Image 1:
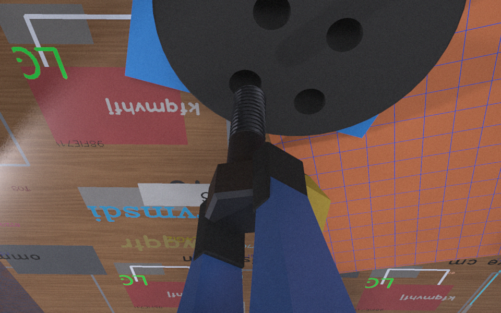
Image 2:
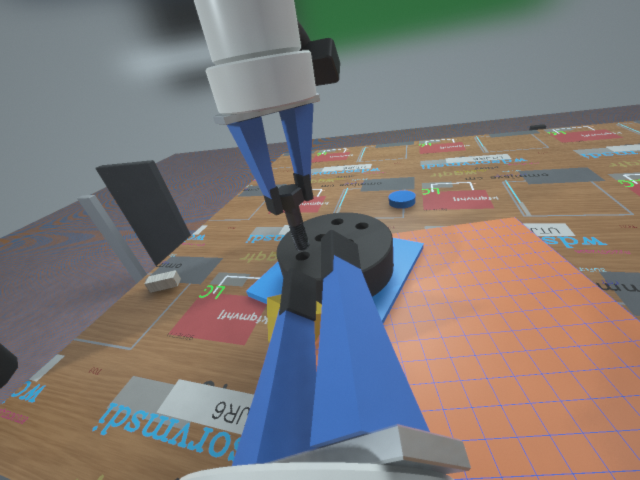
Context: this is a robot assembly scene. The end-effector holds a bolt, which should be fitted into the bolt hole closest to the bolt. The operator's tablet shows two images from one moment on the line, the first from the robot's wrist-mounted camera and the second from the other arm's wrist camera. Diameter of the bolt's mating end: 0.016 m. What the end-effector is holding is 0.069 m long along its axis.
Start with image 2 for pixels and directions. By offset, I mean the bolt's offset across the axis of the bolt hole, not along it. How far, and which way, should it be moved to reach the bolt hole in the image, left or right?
2.4 mm left

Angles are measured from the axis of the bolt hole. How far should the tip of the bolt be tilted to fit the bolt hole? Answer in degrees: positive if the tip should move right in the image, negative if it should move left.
-2°

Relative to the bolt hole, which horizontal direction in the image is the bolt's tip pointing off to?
Right

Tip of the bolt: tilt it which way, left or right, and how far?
2° to the left
